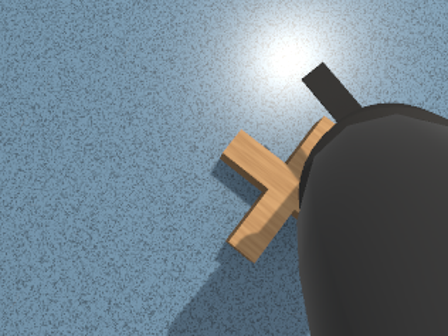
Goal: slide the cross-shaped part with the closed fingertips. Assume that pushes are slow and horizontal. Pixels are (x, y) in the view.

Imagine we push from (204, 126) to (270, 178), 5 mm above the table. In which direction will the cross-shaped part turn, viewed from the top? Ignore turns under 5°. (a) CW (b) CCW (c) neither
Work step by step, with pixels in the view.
In the view, it goes mostly right.
The center of mass is at (286, 188).
The push's line passes through the center of mass.
Pushing right, through the center of mass, slides it with almost no turn.
Answer: c
